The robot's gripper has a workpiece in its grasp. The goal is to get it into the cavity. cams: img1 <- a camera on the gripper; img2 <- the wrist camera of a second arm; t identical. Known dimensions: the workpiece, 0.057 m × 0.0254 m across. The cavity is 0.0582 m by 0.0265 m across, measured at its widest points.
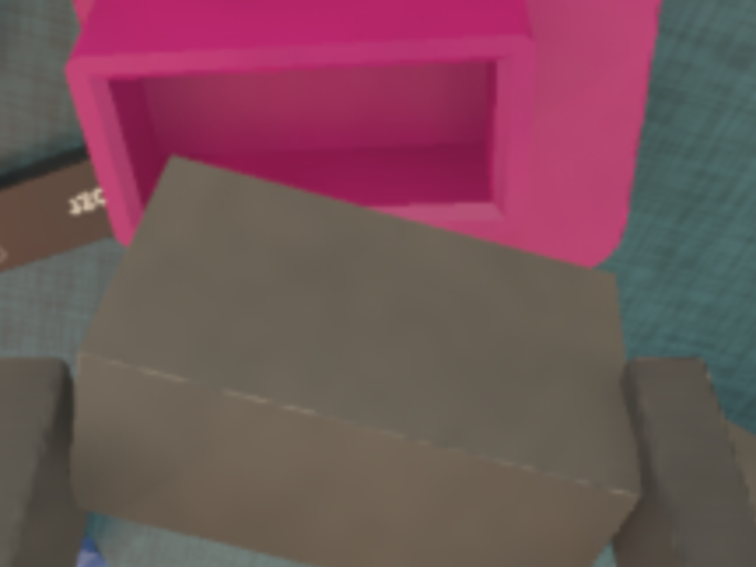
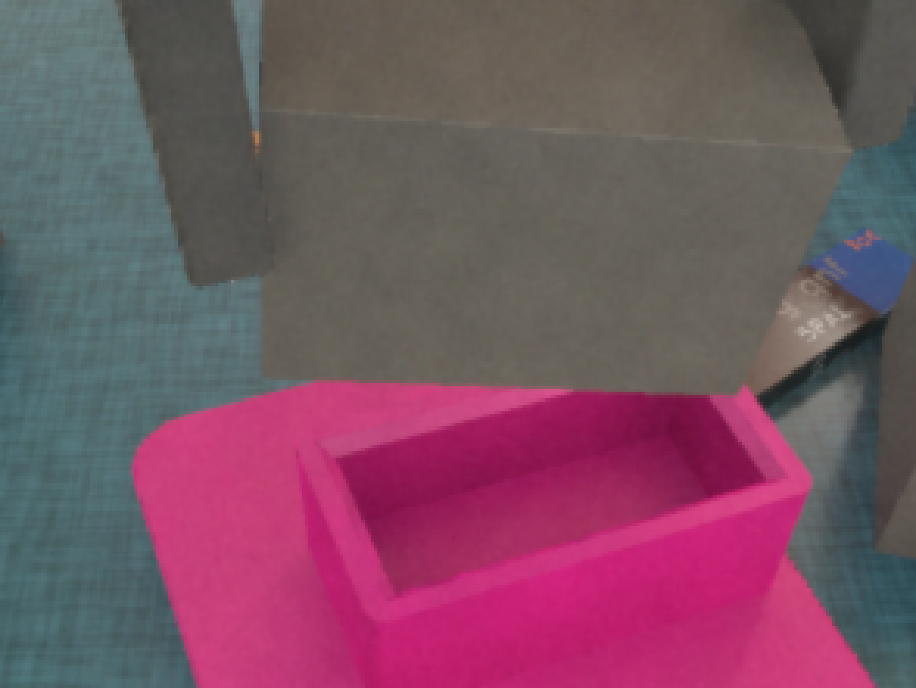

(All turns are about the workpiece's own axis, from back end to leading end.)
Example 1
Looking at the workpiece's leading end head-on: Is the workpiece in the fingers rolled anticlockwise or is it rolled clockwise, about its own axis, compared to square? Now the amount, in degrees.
anticlockwise, 13 degrees
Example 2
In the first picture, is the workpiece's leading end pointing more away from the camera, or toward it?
away
